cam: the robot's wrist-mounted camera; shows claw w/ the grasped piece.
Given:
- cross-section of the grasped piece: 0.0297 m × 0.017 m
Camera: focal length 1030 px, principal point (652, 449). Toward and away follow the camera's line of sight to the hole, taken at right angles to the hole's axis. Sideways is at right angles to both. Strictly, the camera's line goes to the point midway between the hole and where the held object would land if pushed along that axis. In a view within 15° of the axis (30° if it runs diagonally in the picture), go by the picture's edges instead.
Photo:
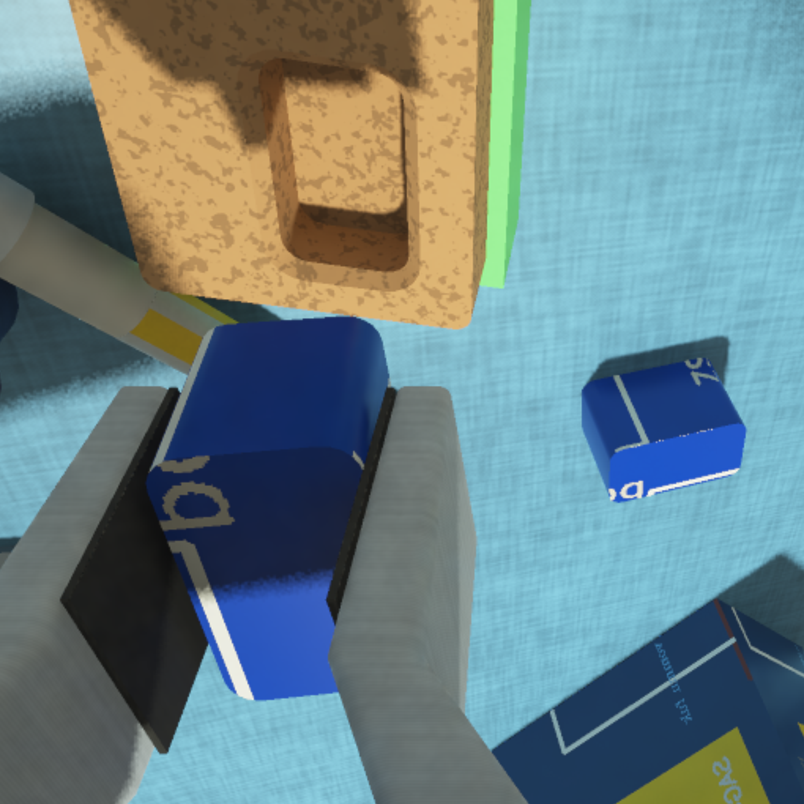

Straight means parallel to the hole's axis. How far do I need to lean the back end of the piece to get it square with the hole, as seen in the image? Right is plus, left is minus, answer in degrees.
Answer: -4.3°
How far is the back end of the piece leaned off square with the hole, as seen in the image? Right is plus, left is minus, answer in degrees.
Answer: 4.3°
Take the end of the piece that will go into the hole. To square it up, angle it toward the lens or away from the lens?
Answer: Toward the lens
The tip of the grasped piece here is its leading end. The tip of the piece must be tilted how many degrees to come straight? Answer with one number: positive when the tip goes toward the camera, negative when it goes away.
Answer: +11.7°
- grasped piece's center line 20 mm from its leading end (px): (290, 582)
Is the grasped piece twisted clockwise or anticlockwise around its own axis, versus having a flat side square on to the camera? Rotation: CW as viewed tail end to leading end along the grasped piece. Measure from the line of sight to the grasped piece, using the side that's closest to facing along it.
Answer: anticlockwise
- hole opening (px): (335, 182)
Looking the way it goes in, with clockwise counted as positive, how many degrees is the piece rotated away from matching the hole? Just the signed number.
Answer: -8.2
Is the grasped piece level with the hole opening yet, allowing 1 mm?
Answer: no
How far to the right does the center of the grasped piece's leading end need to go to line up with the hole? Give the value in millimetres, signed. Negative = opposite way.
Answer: -9
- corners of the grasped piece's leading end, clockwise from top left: (192, 326), (377, 313), (422, 542), (267, 556)
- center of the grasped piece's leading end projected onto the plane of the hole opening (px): (406, 198)
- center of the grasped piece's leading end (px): (318, 444)
